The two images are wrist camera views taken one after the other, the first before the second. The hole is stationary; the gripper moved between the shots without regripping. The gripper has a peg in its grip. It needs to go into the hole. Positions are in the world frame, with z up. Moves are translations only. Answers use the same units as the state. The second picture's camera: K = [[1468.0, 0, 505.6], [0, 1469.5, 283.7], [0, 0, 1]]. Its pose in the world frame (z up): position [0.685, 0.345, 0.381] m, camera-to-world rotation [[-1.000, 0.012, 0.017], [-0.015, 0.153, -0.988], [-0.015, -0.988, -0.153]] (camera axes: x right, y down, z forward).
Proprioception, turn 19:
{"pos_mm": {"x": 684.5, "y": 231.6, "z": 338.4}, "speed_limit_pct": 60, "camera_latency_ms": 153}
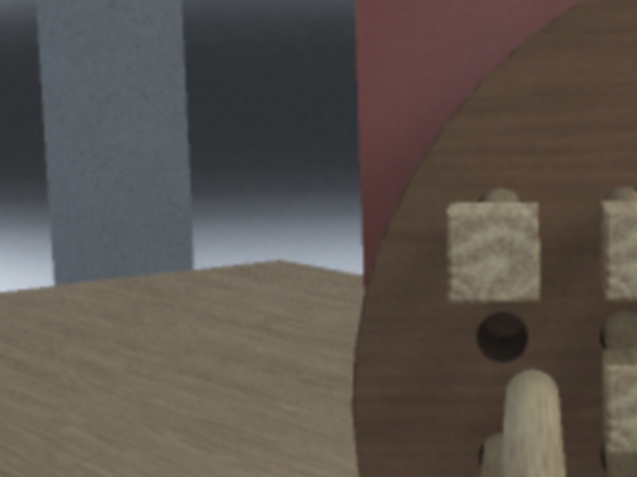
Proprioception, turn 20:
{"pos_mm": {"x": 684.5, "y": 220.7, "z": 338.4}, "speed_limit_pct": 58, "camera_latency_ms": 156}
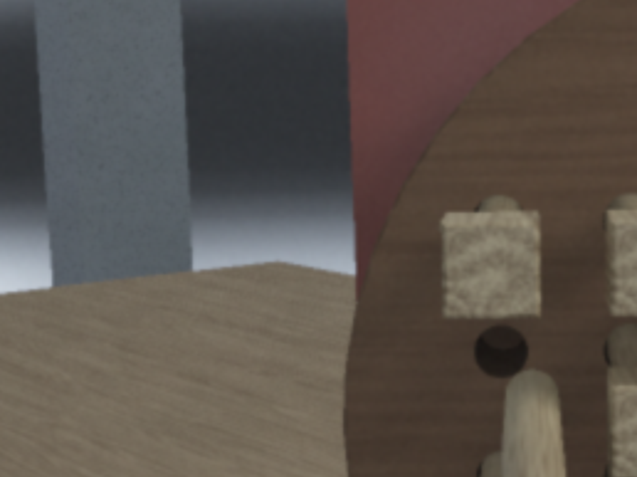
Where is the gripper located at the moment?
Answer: {"x": 684.5, "y": 220.7, "z": 338.4}
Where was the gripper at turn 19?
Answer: {"x": 684.5, "y": 231.6, "z": 338.4}
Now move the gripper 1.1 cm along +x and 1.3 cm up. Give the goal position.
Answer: {"x": 695.5, "y": 220.7, "z": 351.4}
